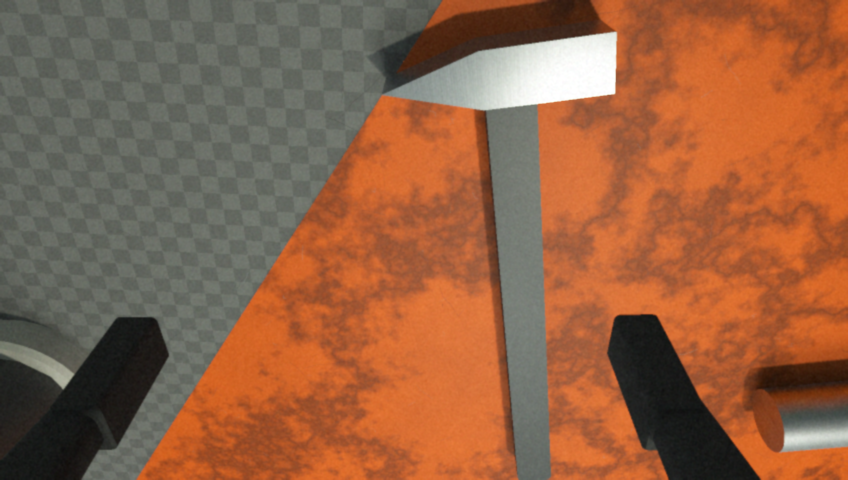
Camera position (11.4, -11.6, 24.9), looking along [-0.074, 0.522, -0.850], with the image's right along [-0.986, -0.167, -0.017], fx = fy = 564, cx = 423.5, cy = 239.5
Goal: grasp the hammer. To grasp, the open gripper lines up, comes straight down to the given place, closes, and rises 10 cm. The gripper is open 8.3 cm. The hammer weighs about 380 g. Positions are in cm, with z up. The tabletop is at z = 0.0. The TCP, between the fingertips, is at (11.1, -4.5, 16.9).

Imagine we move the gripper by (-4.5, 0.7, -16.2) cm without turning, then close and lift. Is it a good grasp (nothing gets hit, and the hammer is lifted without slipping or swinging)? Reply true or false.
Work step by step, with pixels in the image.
Open fingertips: (416, 116) and (604, 113)
Their height above the table: 0.7 cm
Way in: clear.
The fingers overlap it by 1.0 cm from their tips.
Width at the pads: 2.2 cm
Once gripped, the pads press on it about 5° from head-on.
Weight: about 380 g
Center of mass: (517, 117), 0.3 cm horizontally from the middle of where it's gripped
The pads can hold that.
Answer: true

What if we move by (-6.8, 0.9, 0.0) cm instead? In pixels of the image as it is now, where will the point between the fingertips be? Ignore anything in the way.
(711, 416)

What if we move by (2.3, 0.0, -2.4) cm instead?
(290, 247)
